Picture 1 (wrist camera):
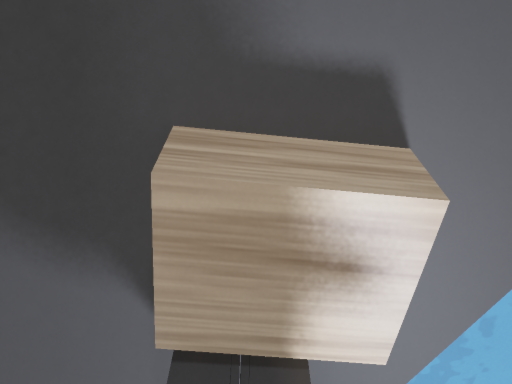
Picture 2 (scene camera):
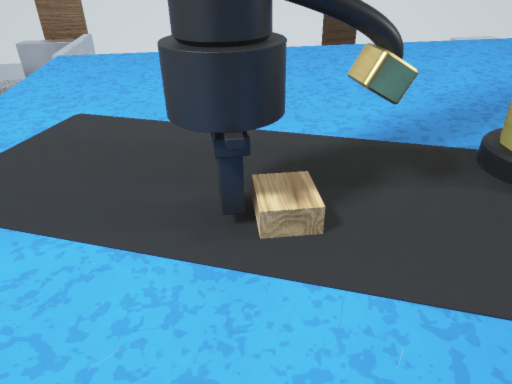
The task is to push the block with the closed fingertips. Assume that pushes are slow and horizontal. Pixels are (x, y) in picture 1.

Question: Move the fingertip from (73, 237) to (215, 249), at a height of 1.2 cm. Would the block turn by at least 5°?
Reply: No.
